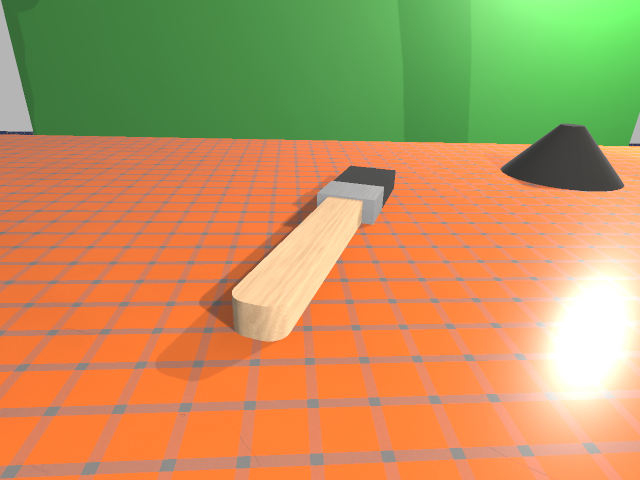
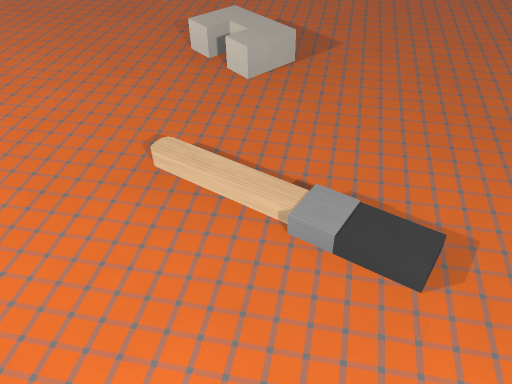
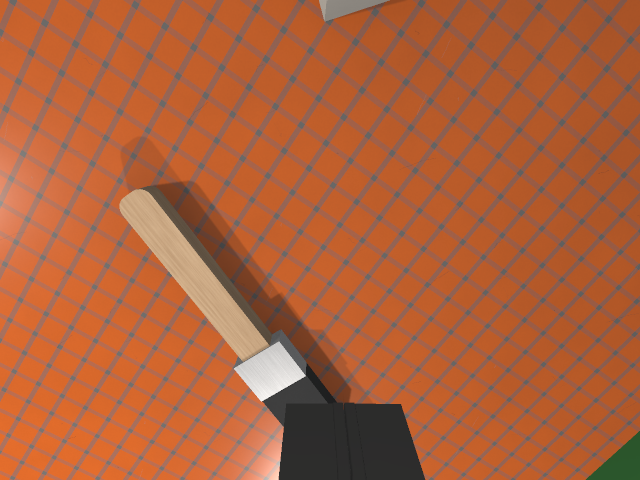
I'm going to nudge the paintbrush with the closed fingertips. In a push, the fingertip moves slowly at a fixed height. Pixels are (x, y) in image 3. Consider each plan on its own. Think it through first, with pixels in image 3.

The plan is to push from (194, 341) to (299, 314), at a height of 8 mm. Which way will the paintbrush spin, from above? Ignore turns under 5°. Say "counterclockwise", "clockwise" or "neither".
Center of mass: (250, 339)
Looking along the push, its line passes 8 mm left of the center of mass.
Pushing on the left turns it clockwise.
Answer: clockwise

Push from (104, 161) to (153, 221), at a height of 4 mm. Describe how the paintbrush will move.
Center of mass: (250, 339)
Looking along the push, its line passes 1 mm right of the center of mass.
That leaves almost no lever to turn it.
Answer: It slides along with almost no turn.
